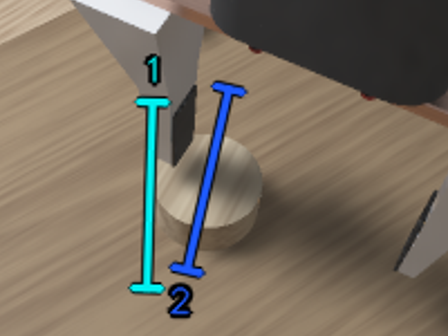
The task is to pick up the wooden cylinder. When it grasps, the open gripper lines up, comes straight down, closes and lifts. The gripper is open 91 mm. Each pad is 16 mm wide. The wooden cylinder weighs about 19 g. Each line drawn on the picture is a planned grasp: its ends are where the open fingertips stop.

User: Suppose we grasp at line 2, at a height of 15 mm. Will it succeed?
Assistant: Yes.
